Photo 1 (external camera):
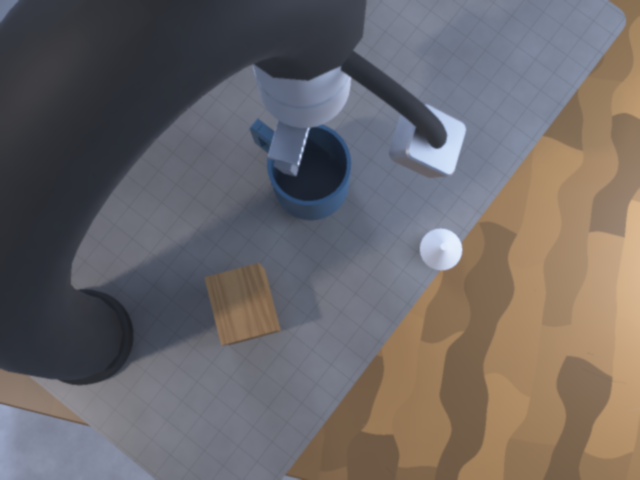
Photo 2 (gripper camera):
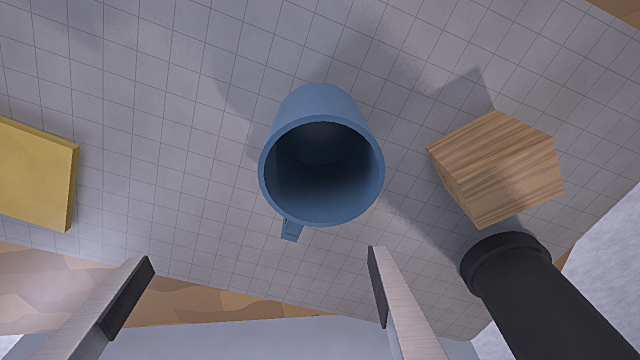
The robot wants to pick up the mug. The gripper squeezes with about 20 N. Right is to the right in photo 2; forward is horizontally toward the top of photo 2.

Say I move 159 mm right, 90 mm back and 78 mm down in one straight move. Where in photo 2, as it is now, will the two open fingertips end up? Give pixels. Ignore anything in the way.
(424, 267) and (532, 262)

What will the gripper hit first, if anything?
Nothing
